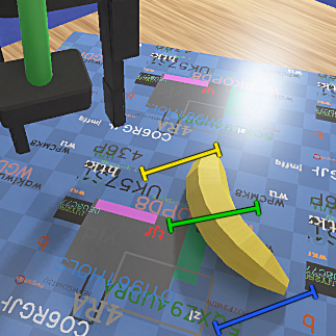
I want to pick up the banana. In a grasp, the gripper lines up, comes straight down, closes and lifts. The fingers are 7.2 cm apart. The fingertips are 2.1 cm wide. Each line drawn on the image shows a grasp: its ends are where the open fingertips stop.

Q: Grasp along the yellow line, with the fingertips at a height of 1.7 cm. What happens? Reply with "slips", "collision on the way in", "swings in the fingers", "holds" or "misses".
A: slips
